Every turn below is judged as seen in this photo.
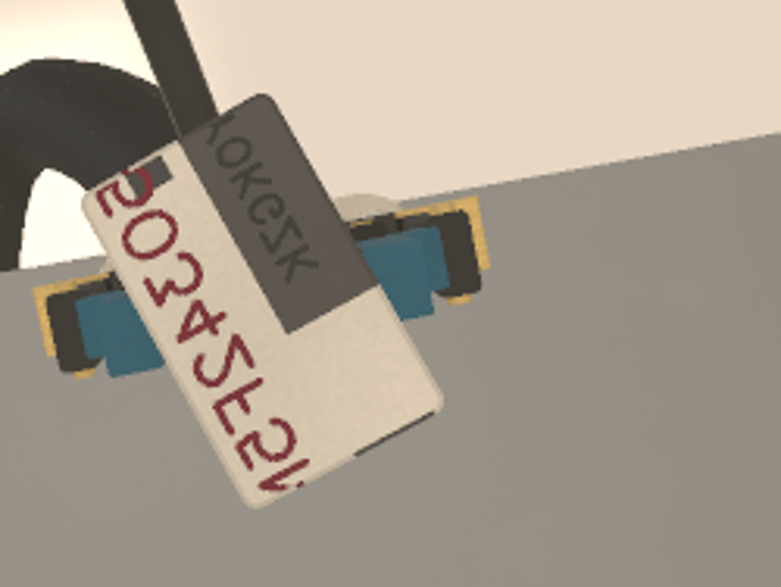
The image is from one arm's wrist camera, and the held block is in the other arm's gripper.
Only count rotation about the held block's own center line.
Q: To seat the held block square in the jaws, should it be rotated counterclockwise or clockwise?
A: Clockwise

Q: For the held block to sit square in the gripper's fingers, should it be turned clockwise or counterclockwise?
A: Clockwise
